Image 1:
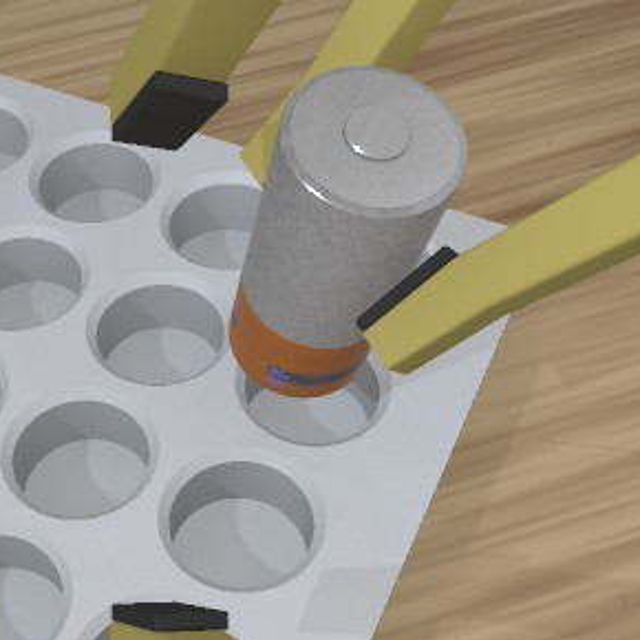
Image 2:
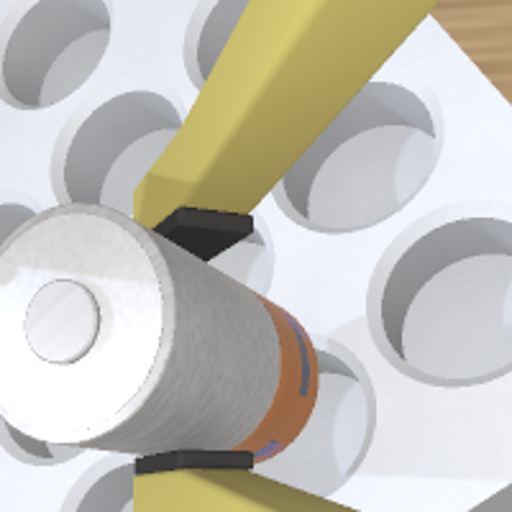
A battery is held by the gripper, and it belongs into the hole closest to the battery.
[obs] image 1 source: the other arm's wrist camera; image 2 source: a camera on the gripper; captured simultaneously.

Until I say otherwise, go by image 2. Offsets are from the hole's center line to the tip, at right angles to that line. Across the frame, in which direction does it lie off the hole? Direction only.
left
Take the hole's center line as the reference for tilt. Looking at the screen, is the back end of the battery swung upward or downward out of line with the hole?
downward
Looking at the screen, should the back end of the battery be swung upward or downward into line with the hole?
upward
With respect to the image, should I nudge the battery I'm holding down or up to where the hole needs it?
down
